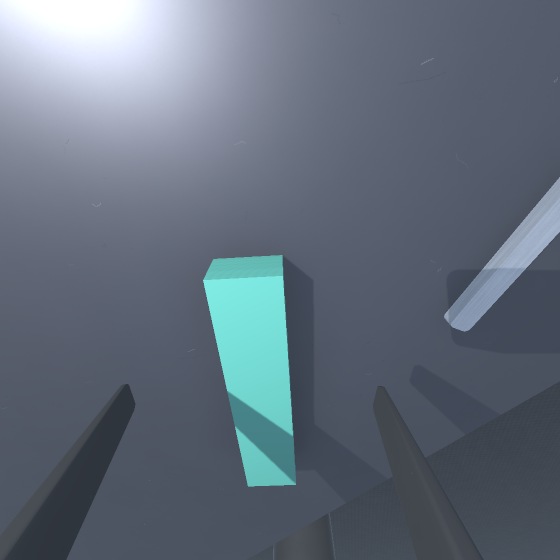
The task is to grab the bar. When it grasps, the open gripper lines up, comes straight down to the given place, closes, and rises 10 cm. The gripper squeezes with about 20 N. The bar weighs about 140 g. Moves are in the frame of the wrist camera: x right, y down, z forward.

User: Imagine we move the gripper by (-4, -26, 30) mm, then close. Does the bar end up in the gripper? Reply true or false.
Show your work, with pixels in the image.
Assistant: Open fingertips: (154, 324) and (349, 326)
Their height above the table: 13 mm
Way in: clear.
The fingers overlap it by 10 mm from their tips.
Width at the pads: 37 mm
Once gripped, the pads press on it head-on.
Weight: about 140 g
Center of mass: (262, 391), 55 mm horizontally from the middle of where it's gripped
The pads can hold that.
Answer: true

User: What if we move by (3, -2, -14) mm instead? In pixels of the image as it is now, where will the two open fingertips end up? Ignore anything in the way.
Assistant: (121, 403) and (395, 404)

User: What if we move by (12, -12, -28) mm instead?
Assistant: (122, 394) and (437, 395)
